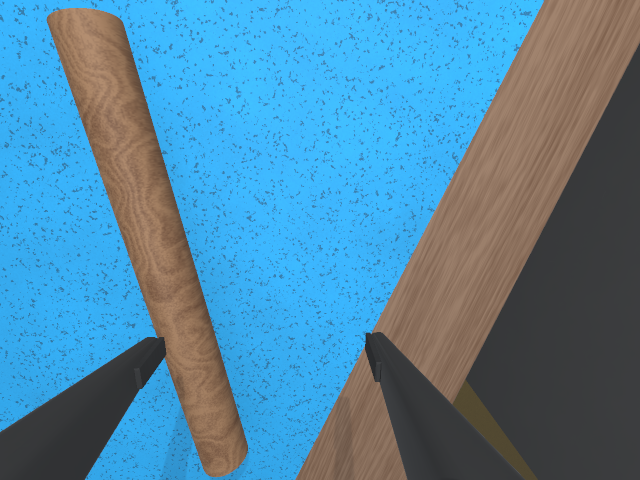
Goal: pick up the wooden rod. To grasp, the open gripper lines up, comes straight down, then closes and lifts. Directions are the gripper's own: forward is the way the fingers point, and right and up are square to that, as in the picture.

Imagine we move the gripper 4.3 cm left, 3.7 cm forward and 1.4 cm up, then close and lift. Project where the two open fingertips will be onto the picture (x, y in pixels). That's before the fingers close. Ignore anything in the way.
[98, 270] and [255, 268]

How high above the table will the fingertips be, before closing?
1.0 cm

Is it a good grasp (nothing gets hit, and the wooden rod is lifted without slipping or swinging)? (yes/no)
yes
